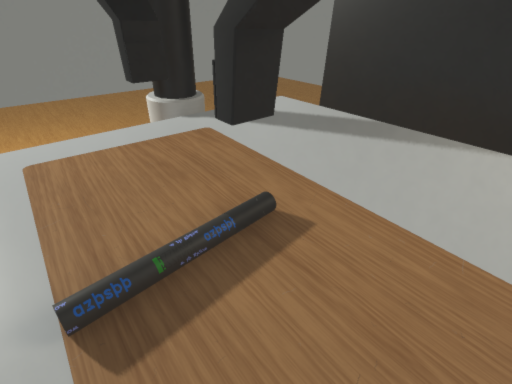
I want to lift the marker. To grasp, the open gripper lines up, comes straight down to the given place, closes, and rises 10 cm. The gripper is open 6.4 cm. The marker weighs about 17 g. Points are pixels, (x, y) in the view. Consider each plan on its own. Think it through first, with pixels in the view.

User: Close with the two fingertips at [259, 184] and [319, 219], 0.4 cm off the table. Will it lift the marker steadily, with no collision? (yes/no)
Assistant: Way in: clear.
Between the pads: nothing. They close 0.7 cm to the side of it.
Answer: no

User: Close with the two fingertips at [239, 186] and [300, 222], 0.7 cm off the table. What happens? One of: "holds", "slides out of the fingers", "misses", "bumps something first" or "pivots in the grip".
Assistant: Way in: clear.
The fingers overlap it by 0.9 cm from their tips.
Width at the pads: 1.6 cm
Once gripped, the pads press on it head-on.
Weight: about 17 g
Center of mass: [191, 245], 6.6 cm horizontally from the middle of where it's gripped
The pads can hold that.
Answer: holds
